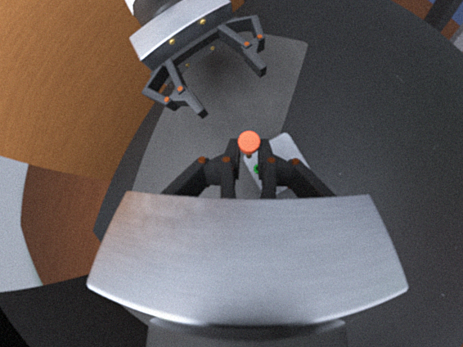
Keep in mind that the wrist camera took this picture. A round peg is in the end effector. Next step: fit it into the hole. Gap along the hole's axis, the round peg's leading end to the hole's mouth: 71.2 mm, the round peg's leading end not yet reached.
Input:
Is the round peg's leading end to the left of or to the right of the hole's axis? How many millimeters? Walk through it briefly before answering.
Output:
Tip at (248, 155), hole at (258, 168)
Gap along the axis ≈ 71.2 mm
Pushed straight in, it lands at (257, 167)
Its miss has a component of 1.0 px to the left
Scale that way ≈ 0.79 px/mm
Offset = 1.0 / 0.79 = 1.3 mm
So: 1.3 mm left
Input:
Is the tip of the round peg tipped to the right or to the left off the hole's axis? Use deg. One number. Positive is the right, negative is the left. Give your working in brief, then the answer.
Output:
Tip at (248, 155)
30 mm back along its center line: (249, 146)
If it were straight, that would be at (242, 147)
The difference has a component of 6.2 px to the right
At about 1.37 px/mm, that's 6.2 / 1.37 = 4.5 mm
Its top leans asin(4.5 / 30) = 9° that way, so its tip points to the left
So: -9
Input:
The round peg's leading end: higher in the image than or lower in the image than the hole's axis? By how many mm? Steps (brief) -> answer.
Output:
Tip at (248, 155), hole at (258, 168)
Gap along the axis ≈ 71.2 mm
Pushed straight in, it lands at (257, 167)
Its miss has a component of 1.3 px toward the top of the picture
Scale that way ≈ 0.79 px/mm
Offset = 1.3 / 0.79 = 1.6 mm
So: 1.6 mm higher
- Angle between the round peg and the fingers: 51°
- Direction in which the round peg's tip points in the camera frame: [-0.02, 0.25, 0.97]
